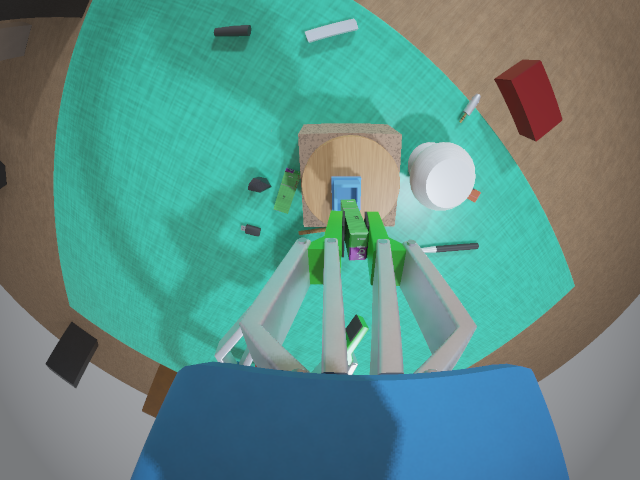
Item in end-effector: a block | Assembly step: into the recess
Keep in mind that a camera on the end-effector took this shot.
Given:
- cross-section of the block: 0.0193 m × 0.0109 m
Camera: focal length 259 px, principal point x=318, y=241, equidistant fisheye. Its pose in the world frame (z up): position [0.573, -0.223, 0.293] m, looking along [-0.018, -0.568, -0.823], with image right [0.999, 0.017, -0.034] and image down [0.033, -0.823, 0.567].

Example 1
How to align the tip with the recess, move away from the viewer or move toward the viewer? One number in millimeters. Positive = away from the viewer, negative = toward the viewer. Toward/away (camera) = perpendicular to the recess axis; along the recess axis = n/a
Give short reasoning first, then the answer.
Tip at x=347, y=210, recess at x=347, y=201
Gap along the axis ≈ 19.8 mm
Pushed straight in, it lands at x=345, y=201
Its miss has a component of 0.6 px toward the viewer
Scale that way ≈ 1.09 px/mm
Offset = 0.6 / 1.09 = 0.6 mm
Answer: 0.6
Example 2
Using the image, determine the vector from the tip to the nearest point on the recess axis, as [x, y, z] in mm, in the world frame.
[1.2, -0.3, 0.0]
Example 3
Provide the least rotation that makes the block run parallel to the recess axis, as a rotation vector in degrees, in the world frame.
[0, -3, 0]
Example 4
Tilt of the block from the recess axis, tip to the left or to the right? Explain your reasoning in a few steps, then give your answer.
Tip at x=347, y=210
50 mm back along its center line: x=357, y=243
If it were straight, that would be at x=352, y=243
The difference has a component of 4.8 px to the right
At about 1.63 px/mm, that's 4.8 / 1.63 = 2.9 mm
Its tail end leans asin(2.9 / 50) = 3° that way, so its tip points to the left
Answer: left
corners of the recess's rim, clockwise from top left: x=337, y=187, x=357, y=187, x=356, y=215, x=337, y=215
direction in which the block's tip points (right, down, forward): [-0.02, -0.51, 0.86]
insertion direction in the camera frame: [0.04, -0.51, 0.86]
